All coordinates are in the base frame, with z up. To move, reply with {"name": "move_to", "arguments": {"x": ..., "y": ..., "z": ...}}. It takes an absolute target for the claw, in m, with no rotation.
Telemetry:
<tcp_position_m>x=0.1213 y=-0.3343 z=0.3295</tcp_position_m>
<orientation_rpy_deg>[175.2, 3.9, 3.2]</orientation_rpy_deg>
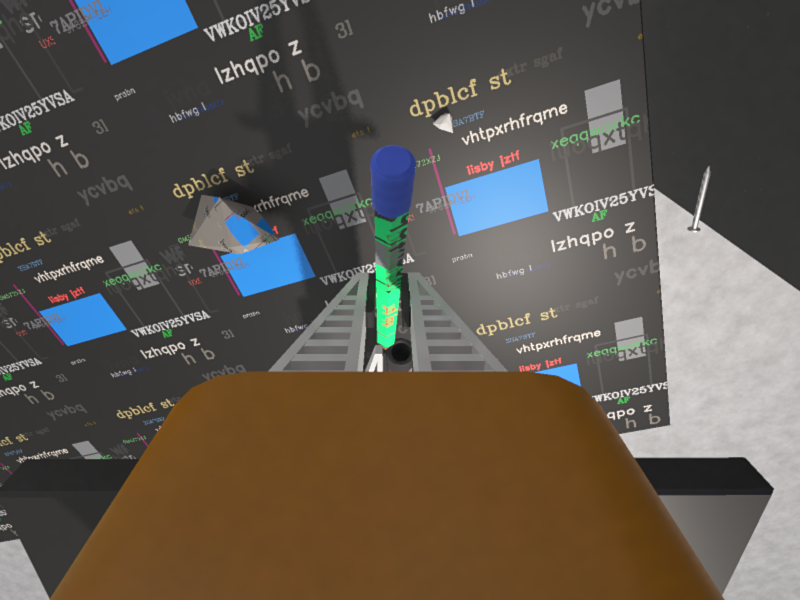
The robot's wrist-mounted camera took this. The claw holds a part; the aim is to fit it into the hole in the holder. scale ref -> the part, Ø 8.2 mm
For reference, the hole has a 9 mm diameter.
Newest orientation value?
[175.2, 3.9, 3.2]
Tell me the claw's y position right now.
-0.3343
